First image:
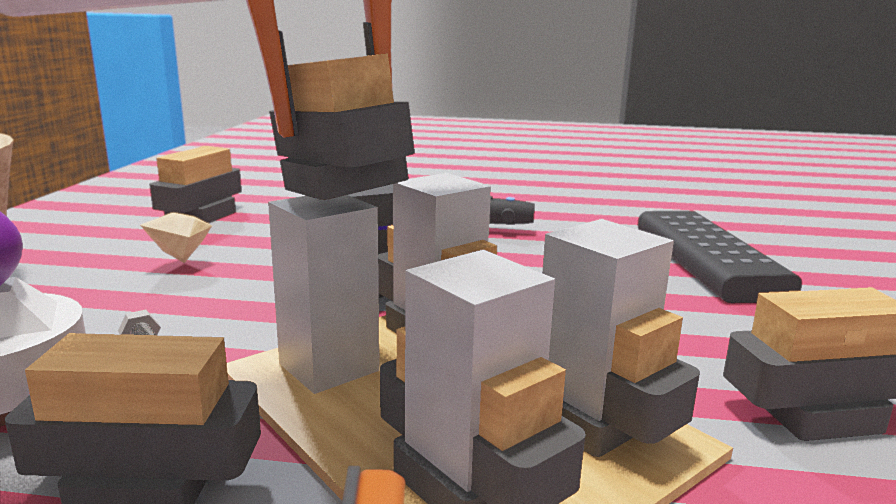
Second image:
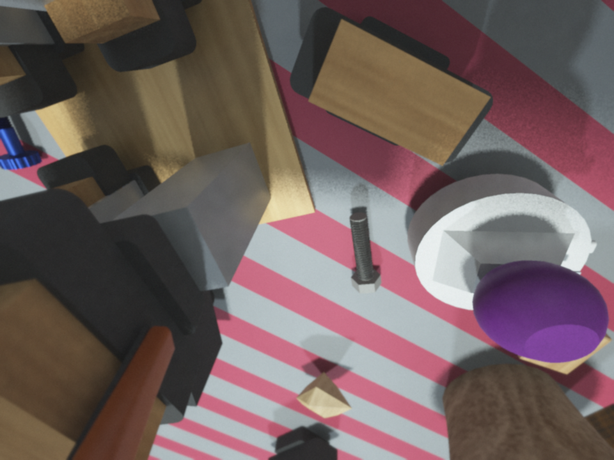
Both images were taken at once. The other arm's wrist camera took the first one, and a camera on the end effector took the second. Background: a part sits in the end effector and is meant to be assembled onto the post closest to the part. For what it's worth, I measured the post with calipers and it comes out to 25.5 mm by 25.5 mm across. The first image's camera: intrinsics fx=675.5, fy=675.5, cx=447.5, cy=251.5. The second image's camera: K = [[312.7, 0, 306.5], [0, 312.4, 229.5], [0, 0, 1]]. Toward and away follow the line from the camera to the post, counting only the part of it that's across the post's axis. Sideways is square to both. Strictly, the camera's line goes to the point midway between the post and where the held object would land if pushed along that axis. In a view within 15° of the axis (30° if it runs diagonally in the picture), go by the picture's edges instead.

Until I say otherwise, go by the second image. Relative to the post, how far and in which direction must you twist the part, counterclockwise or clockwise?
Twist it 3.7° counterclockwise.

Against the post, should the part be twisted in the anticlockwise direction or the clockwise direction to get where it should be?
anticlockwise

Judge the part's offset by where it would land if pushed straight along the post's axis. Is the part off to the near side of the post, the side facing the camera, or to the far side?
far

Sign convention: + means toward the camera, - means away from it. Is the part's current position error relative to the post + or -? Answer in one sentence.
The error is -.

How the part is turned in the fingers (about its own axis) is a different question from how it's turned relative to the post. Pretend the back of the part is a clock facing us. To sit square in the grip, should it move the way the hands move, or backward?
It should move the way the hands move, 16.4°.

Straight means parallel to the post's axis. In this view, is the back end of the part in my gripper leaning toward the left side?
No

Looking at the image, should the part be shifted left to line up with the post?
No

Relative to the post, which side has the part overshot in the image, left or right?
Left
